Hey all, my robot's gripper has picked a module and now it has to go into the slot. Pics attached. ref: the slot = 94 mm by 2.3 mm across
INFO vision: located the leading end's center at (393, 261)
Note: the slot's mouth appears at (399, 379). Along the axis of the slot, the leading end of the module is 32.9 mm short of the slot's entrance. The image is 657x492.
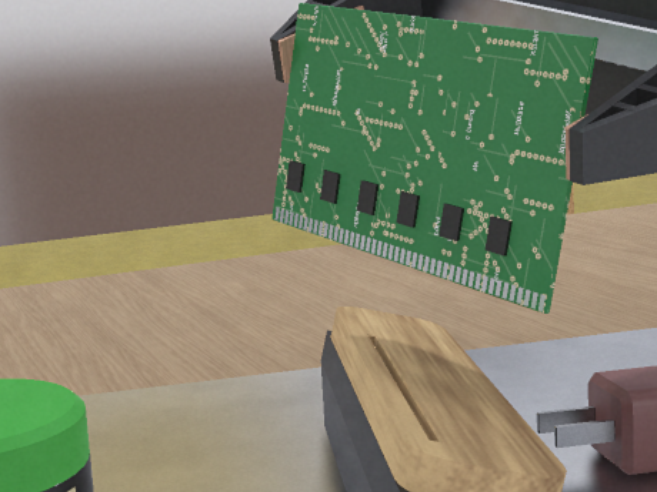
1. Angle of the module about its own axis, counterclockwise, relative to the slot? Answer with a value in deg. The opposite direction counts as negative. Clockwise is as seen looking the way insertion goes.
+37

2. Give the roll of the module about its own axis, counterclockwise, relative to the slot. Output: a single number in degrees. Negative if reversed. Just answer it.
+37

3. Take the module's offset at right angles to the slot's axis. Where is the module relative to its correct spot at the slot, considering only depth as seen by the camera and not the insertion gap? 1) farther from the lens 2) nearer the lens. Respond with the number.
2

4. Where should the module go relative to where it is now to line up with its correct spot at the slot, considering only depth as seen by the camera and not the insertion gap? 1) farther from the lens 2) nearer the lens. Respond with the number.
1

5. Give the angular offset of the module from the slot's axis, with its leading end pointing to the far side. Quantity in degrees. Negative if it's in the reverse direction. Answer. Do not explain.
+3

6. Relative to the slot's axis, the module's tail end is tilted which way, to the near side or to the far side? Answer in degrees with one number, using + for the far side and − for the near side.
-3

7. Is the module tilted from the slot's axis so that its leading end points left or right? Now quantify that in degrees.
right, 3 degrees

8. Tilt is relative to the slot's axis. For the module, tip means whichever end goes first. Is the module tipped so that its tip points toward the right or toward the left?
Its tip points toward the right.

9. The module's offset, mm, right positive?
-7.7 mm

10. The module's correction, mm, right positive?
7.7 mm

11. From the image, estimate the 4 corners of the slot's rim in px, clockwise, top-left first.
(369, 335), (376, 337), (438, 438), (429, 437)

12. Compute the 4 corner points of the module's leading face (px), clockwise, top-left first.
(277, 221), (281, 221), (540, 310), (536, 311)

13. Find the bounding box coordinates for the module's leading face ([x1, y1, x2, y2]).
[277, 221, 540, 311]

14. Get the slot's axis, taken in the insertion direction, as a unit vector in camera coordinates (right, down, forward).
[-0.19, 0.97, 0.15]

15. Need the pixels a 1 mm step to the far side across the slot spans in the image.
0.9

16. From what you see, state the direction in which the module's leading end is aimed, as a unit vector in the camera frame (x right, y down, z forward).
[-0.12, 0.97, 0.20]

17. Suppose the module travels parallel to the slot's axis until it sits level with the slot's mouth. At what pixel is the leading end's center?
(366, 386)
